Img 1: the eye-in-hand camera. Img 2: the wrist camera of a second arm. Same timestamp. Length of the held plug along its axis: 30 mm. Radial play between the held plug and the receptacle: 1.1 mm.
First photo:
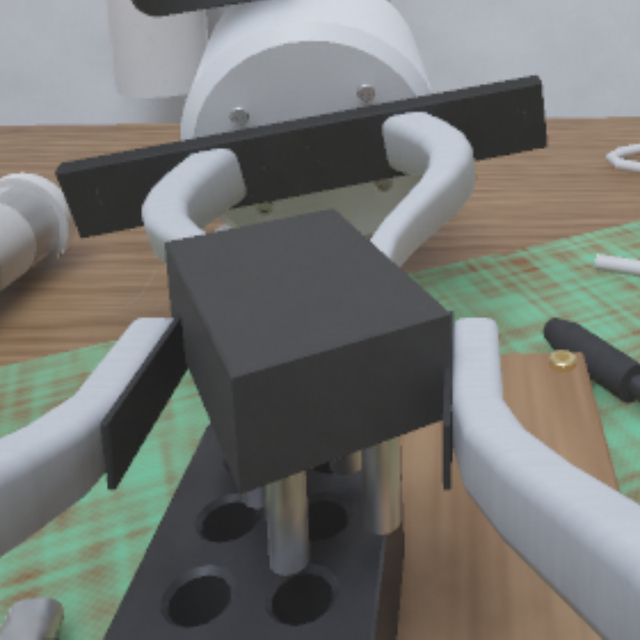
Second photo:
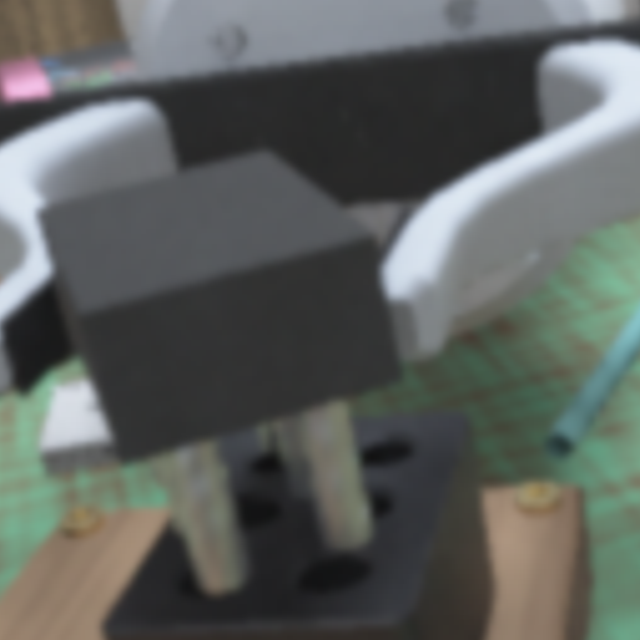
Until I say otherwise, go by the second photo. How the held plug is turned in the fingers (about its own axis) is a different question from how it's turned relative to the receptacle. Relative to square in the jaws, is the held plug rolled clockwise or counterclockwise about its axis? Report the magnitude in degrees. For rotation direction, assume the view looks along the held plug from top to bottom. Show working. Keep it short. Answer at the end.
Across its bottom, its midline runs from [183, 527] to [328, 481]
Square in the fingers, that would run from [185, 508] to [329, 499]
So it's rolled about 30° counterclockwise
Final answer: 30° counterclockwise
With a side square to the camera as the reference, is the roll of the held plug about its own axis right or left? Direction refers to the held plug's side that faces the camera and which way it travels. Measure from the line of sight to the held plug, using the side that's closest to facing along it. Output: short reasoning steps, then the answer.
Across its bottom, its midline runs from [183, 527] to [328, 481]
Square to the camera, that would run from [181, 523] to [330, 485]
So it's rolled about 8° right
Final answer: Right
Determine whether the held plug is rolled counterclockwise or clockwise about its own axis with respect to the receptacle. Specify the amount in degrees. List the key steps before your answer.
Across its bottom, its midline runs from [183, 527] to [328, 481]
Matched to the receptacle, that would run from [185, 509] to [329, 499]
So it's rolled about 30° counterclockwise
Final answer: 30° counterclockwise
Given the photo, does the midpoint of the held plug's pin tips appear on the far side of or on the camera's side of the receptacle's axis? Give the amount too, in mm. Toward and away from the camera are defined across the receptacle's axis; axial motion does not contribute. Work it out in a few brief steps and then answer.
The second photo: bottom at [256, 504], receptacle at [303, 507]
The first photo: bottom at [305, 478], receptacle at [274, 516]
Let g be the gap along the axis, d the offset away from the second photo's camera, and s the offset to the right in the second photo
s ≈ -4.6 mm
In the second photo it looks 1.3 mm out along the axis: 0.88 g + 0.47 d + 0.01 s = 1.3
In the first photo it looks 3.7 mm out along the axis: 0.76 g - 0.65 d - 0.05 s = 3.7
Solving: g = 2.7 mm, d = -2.2 mm
Final answer: 2.2 mm to the camera's side
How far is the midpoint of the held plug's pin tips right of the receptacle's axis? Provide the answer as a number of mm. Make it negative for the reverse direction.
-4.6
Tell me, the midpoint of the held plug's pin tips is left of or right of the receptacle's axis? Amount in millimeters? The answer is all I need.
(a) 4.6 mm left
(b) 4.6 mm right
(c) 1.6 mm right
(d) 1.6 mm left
a
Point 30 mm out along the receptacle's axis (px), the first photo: [257, 308]
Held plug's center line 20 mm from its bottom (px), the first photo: [298, 345]
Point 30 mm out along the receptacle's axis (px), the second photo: [246, 231]
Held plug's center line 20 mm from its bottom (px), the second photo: [212, 320]
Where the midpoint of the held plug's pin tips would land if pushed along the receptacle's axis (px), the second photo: [262, 527]
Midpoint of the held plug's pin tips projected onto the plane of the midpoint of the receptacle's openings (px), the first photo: [306, 495]
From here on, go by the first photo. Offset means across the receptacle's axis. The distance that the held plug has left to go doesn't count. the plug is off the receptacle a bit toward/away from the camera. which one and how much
away, 2.6 mm
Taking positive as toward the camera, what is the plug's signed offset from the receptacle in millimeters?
-2.6 mm
